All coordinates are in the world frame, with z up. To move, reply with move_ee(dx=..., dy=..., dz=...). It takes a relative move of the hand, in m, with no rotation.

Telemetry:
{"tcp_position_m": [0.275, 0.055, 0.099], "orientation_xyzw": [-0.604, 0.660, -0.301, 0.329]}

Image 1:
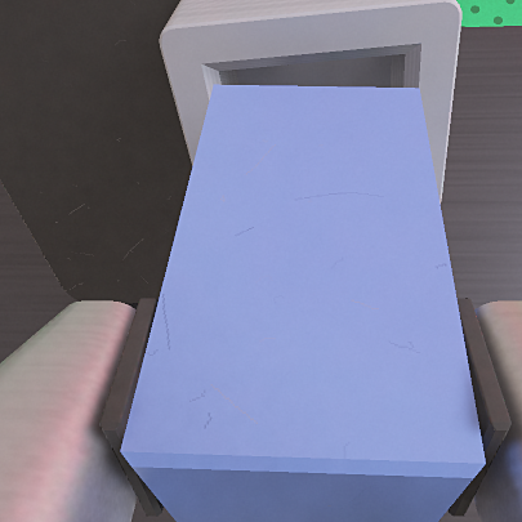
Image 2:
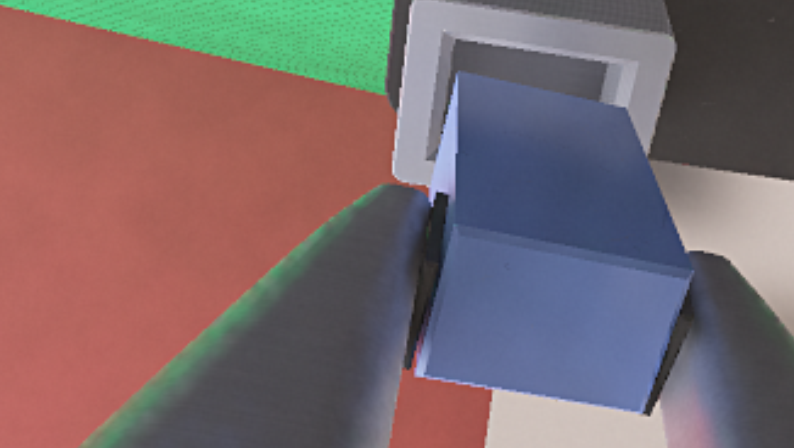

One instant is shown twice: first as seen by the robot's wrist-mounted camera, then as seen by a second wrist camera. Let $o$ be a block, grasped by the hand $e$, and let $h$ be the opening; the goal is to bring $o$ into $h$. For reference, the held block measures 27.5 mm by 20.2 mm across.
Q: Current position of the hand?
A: [0.275, 0.055, 0.099]
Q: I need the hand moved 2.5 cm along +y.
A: move_ee(dx=0.000, dy=0.025, dz=0.000)
